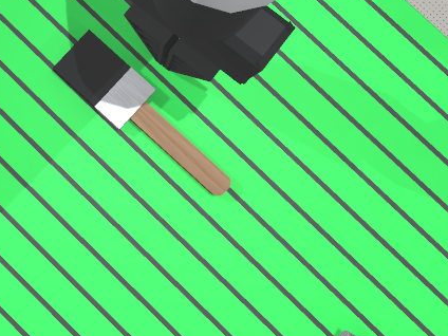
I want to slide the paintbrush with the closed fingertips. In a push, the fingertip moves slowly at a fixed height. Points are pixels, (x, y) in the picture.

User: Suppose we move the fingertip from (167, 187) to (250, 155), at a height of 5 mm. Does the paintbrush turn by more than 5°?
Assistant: Yes.
